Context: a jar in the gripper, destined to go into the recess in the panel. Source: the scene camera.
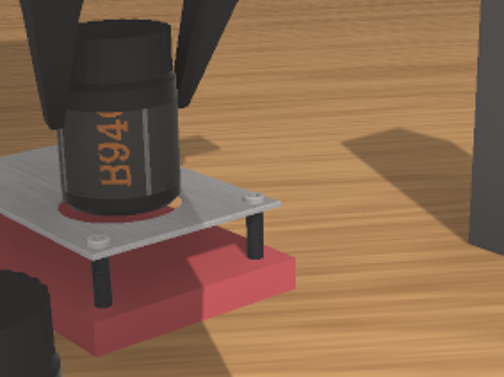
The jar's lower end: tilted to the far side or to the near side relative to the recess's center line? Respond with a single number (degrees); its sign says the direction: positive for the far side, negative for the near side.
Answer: 0
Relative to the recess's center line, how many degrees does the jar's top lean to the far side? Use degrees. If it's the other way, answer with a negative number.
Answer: 0
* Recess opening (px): [119, 200]
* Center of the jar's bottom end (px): [122, 199]
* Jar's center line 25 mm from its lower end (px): [116, 116]
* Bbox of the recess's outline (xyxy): [57, 181, 181, 220]
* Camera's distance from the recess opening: 32.9 cm
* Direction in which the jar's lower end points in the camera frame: [0.04, 0.93, 0.35]
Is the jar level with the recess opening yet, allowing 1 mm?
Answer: Yes
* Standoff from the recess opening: 0 mm
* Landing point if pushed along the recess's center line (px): [122, 199]
